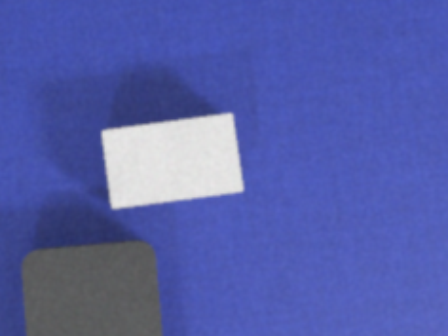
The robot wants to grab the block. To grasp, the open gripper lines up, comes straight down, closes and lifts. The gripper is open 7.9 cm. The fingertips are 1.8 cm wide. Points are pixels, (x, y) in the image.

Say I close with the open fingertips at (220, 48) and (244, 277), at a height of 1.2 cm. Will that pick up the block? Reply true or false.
true
